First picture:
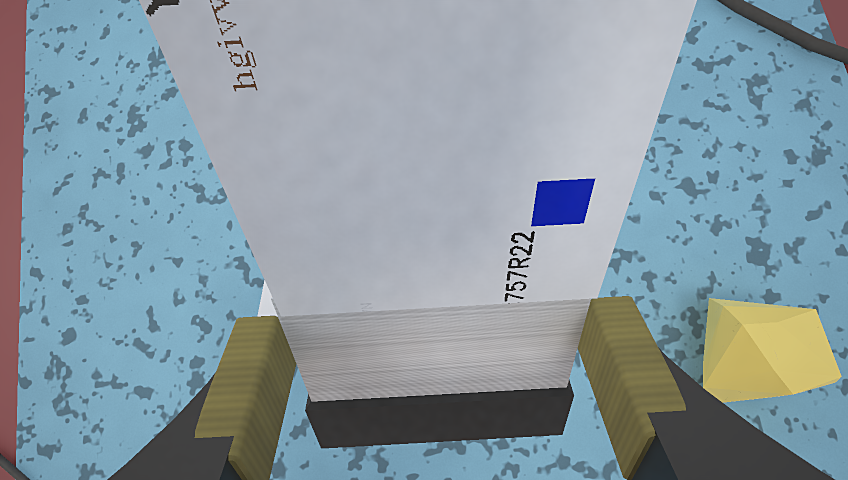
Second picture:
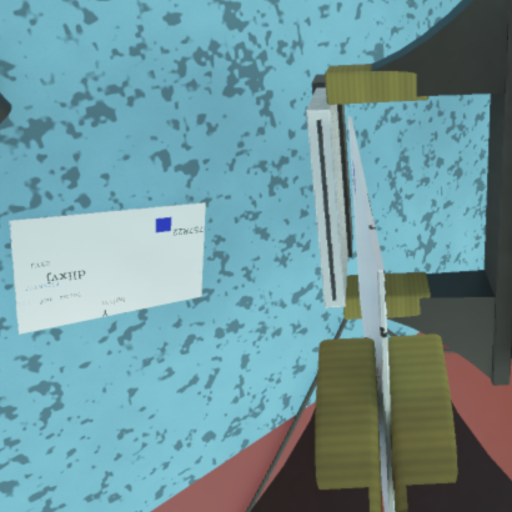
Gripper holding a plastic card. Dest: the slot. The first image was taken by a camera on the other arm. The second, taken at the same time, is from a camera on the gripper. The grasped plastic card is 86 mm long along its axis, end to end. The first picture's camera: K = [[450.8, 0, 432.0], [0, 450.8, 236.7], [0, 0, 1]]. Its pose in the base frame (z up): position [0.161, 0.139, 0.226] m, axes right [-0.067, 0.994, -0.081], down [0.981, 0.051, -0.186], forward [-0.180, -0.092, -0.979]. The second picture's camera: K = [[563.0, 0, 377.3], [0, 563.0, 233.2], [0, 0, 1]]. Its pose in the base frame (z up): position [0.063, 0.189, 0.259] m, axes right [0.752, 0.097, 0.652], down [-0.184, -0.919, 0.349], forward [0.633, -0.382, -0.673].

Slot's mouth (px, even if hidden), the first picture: [432, 276]
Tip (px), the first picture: [439, 305]
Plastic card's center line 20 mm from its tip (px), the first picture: [434, 218]
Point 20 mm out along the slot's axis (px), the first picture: [427, 186]
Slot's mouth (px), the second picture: [327, 216]
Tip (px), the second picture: [355, 213]
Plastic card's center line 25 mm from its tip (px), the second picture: [361, 252]
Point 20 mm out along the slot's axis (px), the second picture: [322, 247]
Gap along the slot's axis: 1 mm
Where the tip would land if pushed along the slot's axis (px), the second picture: [355, 212]
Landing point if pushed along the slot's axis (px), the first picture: [439, 309]
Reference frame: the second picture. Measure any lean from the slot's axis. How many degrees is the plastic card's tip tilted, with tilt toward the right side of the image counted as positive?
-4°
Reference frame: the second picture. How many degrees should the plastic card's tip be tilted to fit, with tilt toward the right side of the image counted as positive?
4°
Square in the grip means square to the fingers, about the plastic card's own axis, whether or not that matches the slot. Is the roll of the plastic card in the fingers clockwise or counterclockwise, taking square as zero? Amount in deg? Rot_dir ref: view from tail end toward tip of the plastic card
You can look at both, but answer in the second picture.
0°
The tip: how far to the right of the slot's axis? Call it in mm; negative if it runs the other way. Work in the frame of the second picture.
+8
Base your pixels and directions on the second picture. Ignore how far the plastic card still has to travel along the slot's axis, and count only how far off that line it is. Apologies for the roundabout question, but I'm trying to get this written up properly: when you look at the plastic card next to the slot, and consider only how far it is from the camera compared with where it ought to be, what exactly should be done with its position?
Move it farther from the camera
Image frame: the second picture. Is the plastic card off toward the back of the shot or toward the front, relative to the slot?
Toward the front
